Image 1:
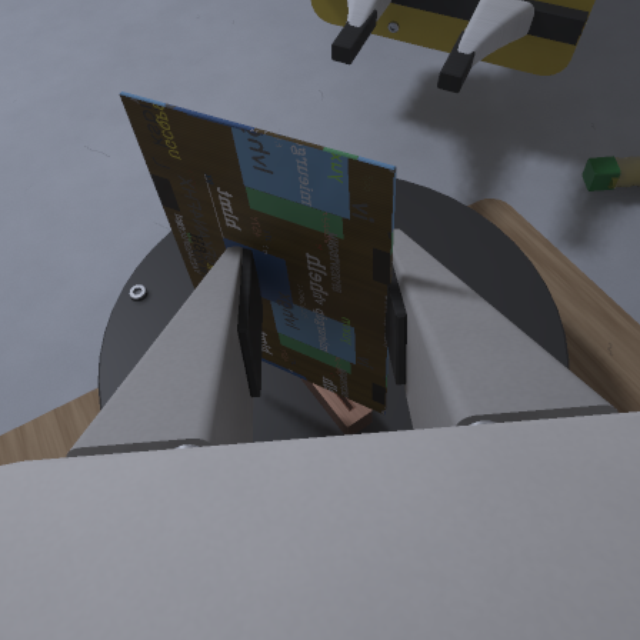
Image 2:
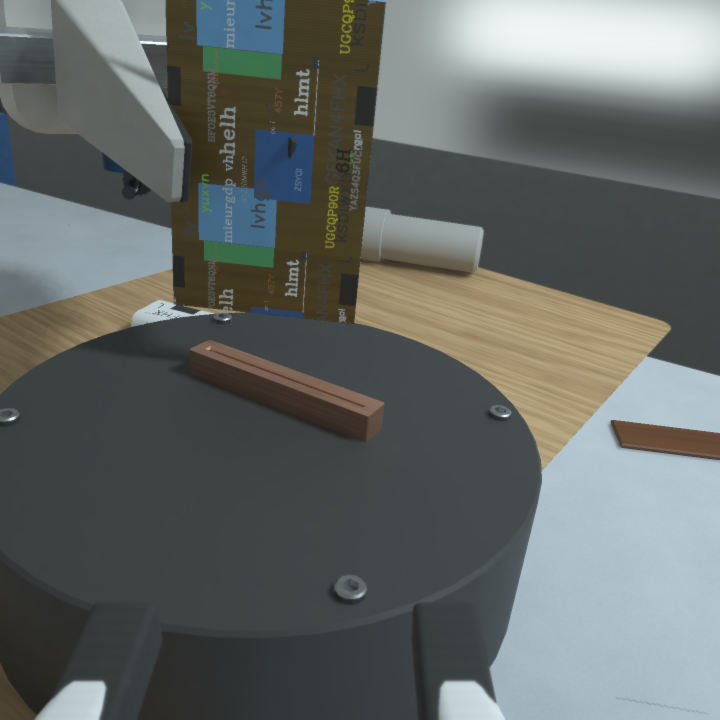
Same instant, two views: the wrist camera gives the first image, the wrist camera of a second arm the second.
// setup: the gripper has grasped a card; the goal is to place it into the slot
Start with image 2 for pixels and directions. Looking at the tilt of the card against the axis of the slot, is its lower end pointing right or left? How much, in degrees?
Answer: 1° left
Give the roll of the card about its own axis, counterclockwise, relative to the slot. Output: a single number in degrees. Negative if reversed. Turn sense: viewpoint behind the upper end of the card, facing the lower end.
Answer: 27
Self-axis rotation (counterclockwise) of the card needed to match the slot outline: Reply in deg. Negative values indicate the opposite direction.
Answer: -27
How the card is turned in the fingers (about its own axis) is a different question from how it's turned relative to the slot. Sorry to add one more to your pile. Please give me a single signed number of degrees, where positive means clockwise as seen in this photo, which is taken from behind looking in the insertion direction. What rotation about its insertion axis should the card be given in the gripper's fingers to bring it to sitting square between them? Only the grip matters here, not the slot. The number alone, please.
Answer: -32
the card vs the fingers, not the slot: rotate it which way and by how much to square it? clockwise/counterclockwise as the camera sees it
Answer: counterclockwise, 32°
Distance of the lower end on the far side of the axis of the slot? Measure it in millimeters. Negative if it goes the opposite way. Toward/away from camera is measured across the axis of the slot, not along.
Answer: 16
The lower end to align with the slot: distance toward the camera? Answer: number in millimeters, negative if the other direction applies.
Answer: 16
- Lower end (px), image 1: x=294, y=374
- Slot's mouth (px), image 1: x=298, y=342
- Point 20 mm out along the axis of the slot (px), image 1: x=292, y=306
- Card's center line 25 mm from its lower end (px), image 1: x=284, y=325
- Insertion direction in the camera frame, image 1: [0.13, 0.57, 0.81]
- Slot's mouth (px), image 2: x=282, y=374
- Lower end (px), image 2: x=264, y=313
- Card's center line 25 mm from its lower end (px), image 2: x=267, y=232
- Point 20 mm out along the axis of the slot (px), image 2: x=284, y=310
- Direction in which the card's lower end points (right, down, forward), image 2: [-0.09, 0.89, 0.45]
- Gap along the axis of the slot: 12 mm
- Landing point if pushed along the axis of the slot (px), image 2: x=263, y=349
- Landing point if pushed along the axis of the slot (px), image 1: x=298, y=393
